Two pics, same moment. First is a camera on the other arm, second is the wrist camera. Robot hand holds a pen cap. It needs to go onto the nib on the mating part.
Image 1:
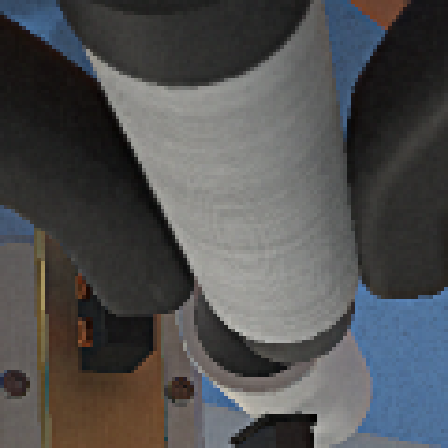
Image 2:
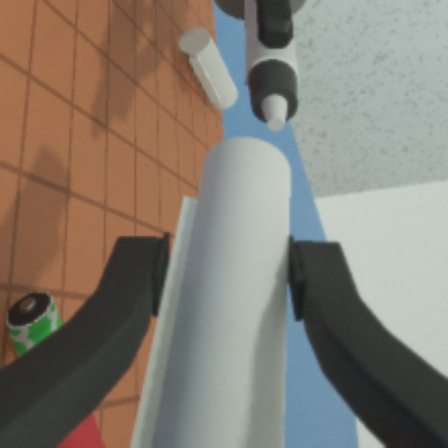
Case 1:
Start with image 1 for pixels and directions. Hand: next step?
Tilt the pen cap's rear end 3° left and 4° closer to the camera, pivoting on its leading end. Move the pen cap 3.8 mm right and 8.5 mm closer to the camera. Then push it straight on.
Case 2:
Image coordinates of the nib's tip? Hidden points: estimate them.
(299, 324)
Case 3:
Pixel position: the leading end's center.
(255, 316)
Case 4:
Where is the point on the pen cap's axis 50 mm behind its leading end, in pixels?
(308, 385)
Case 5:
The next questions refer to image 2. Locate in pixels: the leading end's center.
(246, 169)
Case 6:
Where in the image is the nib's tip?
(276, 124)
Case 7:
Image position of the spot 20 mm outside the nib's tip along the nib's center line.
(281, 191)
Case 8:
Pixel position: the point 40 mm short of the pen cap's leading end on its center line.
(223, 387)
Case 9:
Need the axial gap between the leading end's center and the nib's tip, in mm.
20.5 mm
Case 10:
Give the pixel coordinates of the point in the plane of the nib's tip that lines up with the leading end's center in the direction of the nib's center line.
(245, 102)
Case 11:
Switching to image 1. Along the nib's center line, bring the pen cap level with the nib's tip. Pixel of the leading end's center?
(231, 254)
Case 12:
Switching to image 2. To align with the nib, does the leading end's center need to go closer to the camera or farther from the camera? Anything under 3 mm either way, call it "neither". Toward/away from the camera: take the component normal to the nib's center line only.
farther
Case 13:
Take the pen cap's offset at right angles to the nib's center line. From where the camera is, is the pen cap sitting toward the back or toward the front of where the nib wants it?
front
